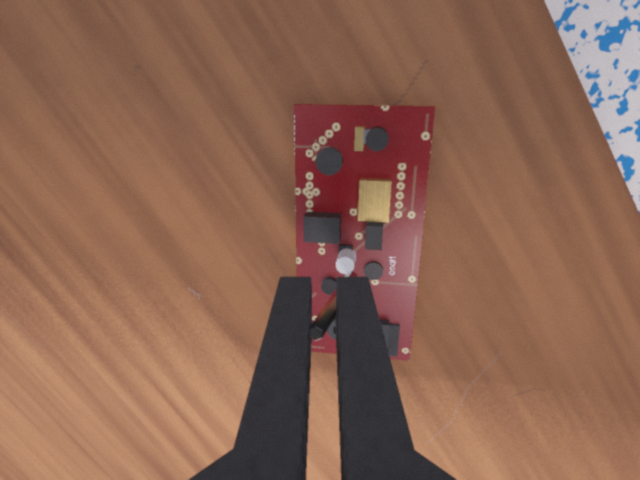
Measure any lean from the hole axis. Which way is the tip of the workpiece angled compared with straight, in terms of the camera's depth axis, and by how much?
Away from the camera, 5°

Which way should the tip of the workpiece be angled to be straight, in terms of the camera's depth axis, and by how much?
Toward the camera, 5°

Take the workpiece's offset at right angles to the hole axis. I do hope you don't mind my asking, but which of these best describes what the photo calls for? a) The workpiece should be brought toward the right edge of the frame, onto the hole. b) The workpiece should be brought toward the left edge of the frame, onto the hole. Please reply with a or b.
b

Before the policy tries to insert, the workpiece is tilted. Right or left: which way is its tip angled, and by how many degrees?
Right, 9 degrees

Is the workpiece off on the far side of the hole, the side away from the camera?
No

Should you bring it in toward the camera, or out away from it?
Out away from it

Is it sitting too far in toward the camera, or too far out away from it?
Too far in toward the camera
